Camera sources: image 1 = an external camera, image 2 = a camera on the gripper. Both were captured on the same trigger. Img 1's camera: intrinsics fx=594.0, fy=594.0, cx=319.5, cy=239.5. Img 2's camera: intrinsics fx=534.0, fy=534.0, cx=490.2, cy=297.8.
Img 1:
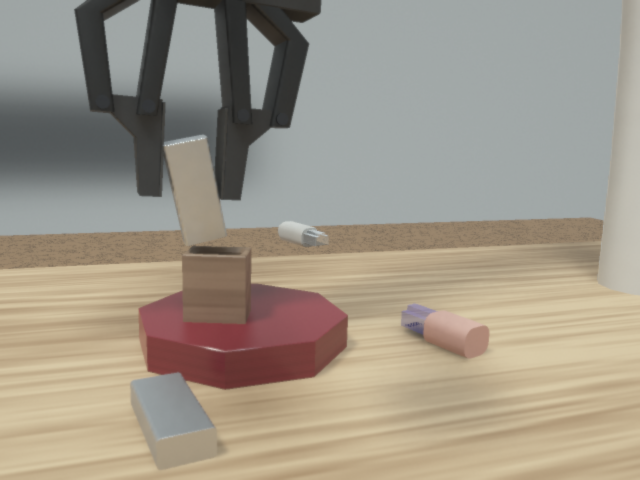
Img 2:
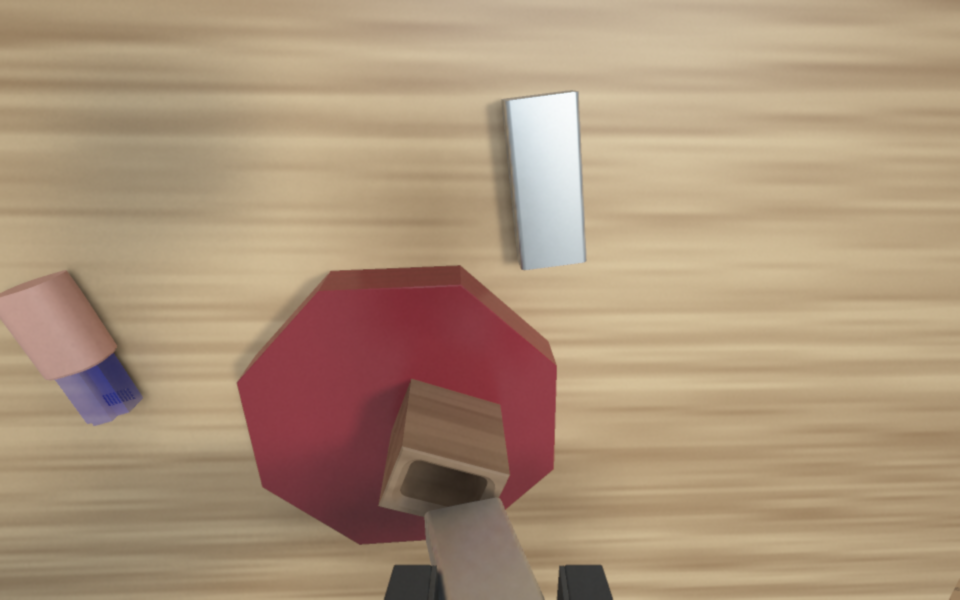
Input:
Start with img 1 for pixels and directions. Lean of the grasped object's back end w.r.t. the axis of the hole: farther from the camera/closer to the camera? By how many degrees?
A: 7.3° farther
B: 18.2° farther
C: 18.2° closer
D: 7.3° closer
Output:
D
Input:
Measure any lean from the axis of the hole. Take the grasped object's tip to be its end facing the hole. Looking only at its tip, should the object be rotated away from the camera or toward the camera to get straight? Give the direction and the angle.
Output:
Toward the camera, 7.3°
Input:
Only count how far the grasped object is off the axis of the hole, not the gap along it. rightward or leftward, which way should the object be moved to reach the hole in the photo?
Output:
rightward
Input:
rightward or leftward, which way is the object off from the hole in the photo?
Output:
leftward
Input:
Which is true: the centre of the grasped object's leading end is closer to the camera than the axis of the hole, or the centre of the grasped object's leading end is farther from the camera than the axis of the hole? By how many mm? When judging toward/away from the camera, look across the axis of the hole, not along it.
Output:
farther, 3 mm
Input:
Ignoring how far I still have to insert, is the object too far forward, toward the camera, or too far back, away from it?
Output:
It's too far back.
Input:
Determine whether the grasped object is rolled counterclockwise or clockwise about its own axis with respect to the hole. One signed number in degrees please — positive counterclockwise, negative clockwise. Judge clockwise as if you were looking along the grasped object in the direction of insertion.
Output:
+21.3
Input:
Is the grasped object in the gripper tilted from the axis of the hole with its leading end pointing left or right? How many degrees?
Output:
right, 10.8°
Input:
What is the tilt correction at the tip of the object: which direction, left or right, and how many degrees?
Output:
Left, 10.8°
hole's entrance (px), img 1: (217, 250)
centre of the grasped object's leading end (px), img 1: (205, 238)
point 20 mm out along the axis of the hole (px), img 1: (217, 199)
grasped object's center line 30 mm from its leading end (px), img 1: (188, 162)
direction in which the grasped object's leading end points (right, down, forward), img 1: [0.13, 0.93, 0.35]
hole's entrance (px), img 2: (443, 491)
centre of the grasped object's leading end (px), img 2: (464, 521)
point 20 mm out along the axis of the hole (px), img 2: (441, 573)
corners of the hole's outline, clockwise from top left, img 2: (412, 463), (490, 483), (473, 518), (397, 499)
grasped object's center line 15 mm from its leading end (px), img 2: (482, 577)
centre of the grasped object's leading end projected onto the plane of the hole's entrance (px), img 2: (463, 506)
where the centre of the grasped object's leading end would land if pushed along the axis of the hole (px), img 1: (205, 248)
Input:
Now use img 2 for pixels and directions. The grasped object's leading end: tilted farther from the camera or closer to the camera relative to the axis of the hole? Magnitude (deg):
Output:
farther, 5.6°
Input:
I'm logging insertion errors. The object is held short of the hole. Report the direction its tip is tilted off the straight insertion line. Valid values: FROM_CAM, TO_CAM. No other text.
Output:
FROM_CAM
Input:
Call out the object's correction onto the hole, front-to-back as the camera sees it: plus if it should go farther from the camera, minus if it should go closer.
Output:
-4 mm
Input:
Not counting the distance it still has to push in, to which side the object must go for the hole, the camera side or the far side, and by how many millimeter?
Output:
To the camera side, 4 mm.
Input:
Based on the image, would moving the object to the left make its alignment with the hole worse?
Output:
No
